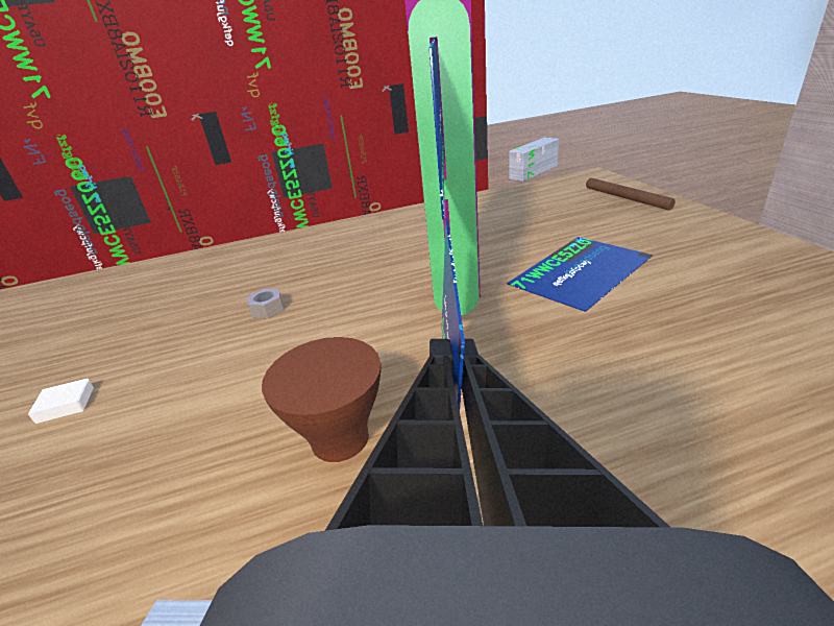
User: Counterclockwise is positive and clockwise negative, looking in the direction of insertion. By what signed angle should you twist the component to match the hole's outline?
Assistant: +6°
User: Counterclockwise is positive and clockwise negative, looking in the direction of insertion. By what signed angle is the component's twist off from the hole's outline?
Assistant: -6°
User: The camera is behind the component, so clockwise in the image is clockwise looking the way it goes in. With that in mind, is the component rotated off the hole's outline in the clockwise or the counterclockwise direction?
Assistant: It's rotated off in the clockwise direction.
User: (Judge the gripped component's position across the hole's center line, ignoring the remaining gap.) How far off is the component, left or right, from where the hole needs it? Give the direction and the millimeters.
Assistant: 2 mm left
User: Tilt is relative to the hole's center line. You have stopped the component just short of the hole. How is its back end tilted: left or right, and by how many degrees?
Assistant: Right, 2°
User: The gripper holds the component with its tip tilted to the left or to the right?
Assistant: The tip is tilted to the left.
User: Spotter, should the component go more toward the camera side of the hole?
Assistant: No
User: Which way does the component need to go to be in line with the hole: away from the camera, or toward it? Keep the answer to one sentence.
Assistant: It needs to go away from the camera.
